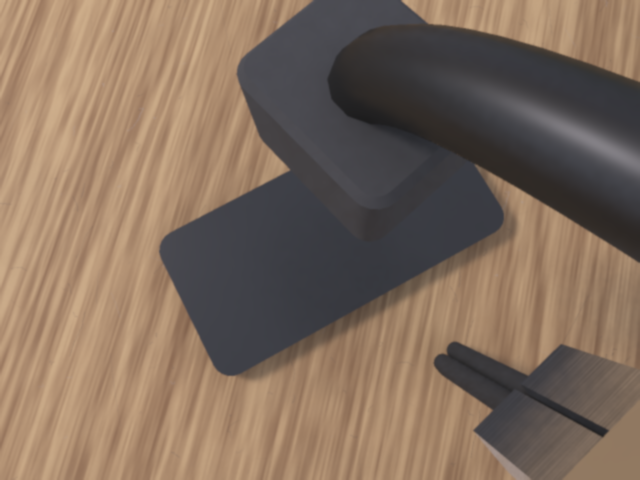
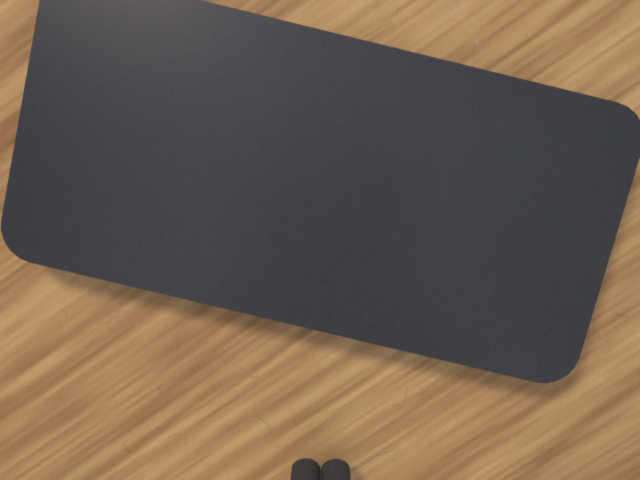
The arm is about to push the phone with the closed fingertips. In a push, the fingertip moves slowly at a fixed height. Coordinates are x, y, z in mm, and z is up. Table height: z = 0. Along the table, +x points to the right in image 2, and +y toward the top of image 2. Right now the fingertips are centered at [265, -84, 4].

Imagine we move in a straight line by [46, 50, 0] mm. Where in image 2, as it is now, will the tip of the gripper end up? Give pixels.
[515, 272]

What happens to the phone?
It slides, and turns counterclockwise by about 20° (seen from above).

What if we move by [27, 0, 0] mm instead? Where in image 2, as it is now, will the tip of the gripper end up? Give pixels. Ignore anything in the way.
[428, 472]
